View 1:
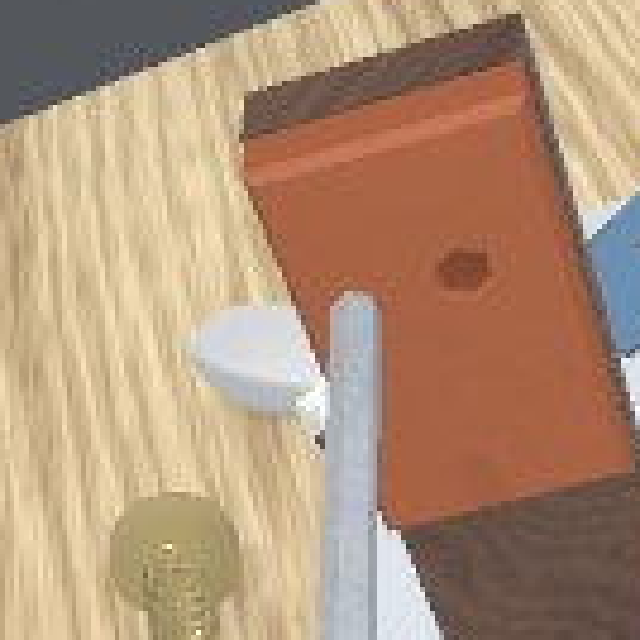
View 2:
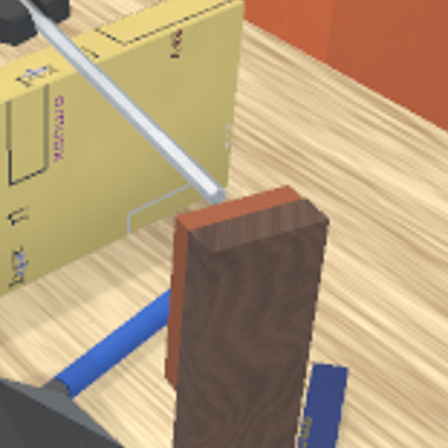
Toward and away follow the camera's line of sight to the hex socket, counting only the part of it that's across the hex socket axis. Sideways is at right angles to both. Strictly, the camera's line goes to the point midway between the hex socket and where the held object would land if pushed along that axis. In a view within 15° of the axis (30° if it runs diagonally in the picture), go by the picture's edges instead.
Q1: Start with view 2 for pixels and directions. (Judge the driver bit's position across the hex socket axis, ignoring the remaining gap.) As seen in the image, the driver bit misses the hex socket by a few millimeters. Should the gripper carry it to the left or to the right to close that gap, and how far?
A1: To the left, 7.6 mm
